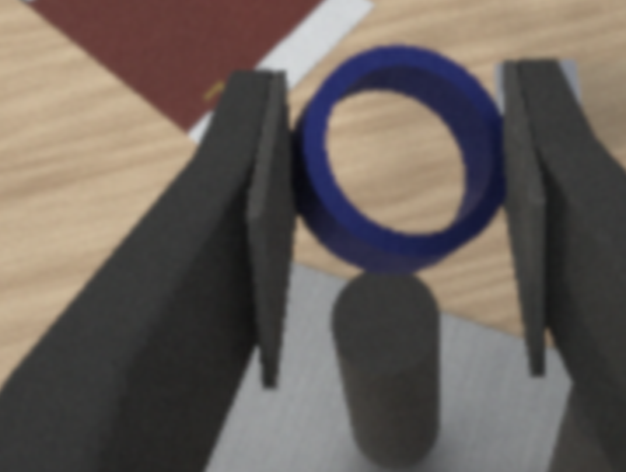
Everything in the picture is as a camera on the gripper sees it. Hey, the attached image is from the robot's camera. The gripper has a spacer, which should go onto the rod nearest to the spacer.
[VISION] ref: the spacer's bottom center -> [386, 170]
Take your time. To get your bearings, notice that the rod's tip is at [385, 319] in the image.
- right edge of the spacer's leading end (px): [483, 169]
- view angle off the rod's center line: 19°
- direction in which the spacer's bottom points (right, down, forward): [-0.35, 0.45, 0.82]
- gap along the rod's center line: 44.7 mm
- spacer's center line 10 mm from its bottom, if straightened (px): [384, 136]
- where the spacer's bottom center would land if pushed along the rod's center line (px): [395, 287]
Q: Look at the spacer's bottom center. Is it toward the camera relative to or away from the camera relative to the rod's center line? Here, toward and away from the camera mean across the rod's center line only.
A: away
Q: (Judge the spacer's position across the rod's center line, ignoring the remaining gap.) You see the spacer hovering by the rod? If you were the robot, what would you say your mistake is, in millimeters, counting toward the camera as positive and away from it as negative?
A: -5.1 mm
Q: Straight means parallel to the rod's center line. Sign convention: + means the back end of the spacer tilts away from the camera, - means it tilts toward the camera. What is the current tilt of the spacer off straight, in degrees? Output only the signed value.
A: -9
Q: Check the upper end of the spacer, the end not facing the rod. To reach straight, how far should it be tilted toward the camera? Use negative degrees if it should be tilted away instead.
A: -9°
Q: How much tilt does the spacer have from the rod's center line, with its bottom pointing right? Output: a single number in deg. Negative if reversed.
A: -19
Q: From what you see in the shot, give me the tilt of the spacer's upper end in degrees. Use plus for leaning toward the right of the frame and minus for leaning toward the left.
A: 19°
